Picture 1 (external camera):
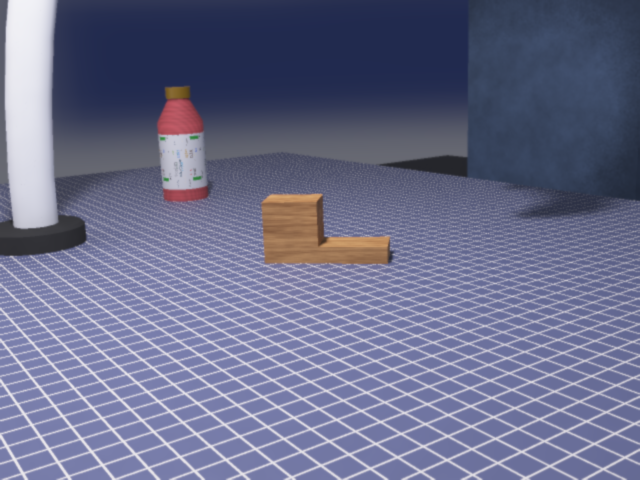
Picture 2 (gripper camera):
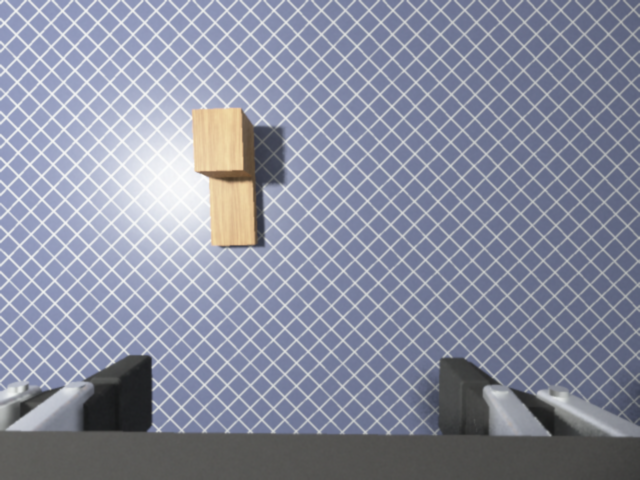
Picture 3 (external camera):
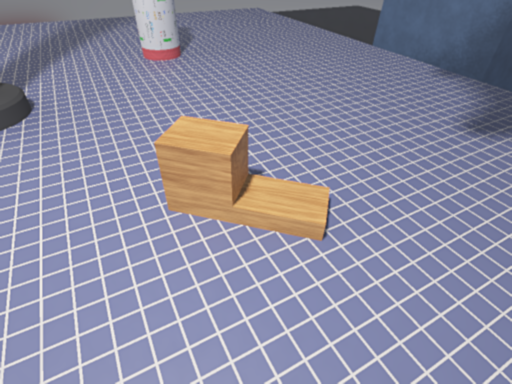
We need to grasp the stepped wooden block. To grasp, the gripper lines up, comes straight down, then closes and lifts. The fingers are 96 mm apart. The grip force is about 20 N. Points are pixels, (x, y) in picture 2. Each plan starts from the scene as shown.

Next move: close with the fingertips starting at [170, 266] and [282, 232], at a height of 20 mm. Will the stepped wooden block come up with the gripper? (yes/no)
no

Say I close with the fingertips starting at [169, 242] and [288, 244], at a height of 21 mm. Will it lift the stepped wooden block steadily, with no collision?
No

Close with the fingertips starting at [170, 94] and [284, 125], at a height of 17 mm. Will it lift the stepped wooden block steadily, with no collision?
No

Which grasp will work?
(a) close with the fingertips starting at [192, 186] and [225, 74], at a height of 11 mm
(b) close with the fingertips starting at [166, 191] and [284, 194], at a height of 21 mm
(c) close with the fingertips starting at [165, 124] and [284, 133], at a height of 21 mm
(c)

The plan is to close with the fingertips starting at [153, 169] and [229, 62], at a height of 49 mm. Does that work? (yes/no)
no

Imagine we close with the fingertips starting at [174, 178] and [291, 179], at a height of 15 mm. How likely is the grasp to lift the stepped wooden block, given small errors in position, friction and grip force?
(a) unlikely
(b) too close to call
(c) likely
c
